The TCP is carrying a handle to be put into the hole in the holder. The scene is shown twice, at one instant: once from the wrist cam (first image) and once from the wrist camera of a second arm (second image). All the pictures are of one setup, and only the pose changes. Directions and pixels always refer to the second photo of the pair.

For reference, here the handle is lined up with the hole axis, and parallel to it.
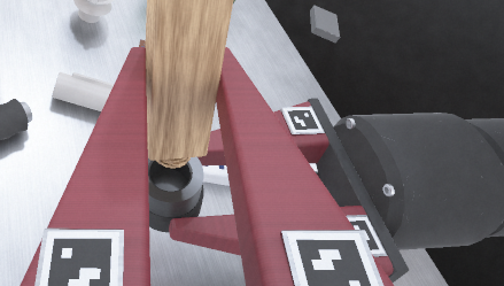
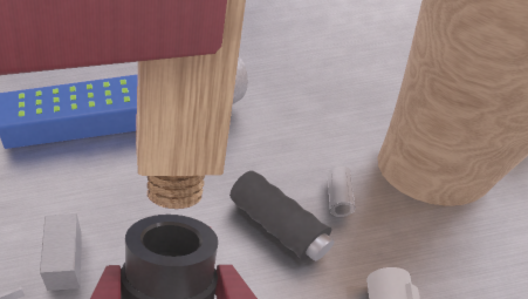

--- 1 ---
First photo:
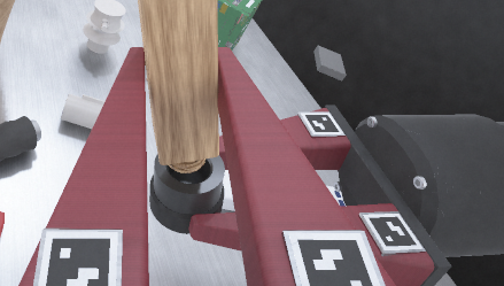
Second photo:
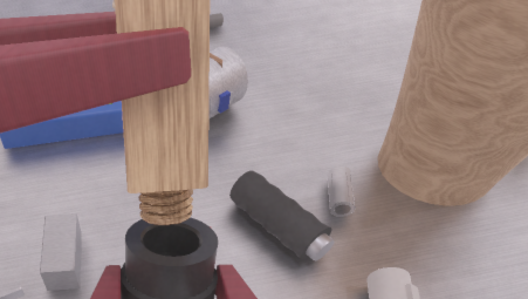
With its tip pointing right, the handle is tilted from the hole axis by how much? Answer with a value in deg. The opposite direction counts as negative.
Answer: +4.8

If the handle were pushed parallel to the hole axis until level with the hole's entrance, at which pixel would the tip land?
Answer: [165, 234]

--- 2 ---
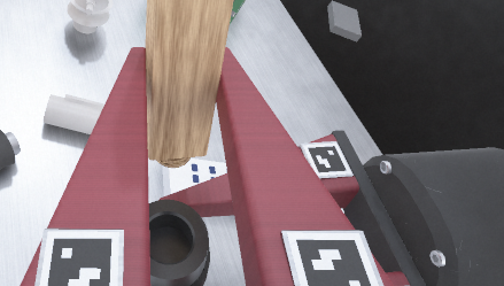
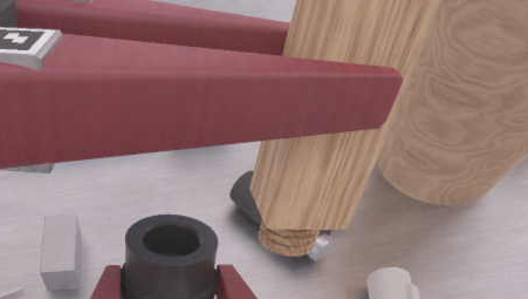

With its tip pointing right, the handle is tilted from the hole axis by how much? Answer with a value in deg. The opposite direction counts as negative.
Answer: -2.0

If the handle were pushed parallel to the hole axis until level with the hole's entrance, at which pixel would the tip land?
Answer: [282, 249]

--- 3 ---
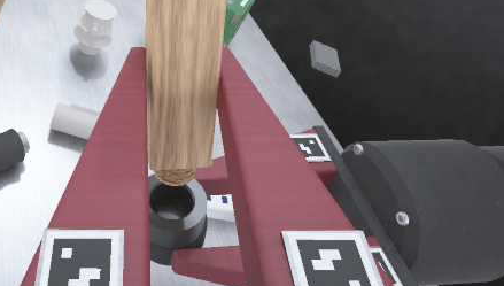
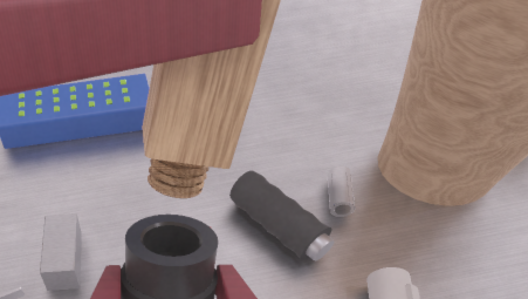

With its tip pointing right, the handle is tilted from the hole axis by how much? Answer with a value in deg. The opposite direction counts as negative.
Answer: -8.6

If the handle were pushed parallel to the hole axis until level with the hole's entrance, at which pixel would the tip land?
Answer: [170, 238]
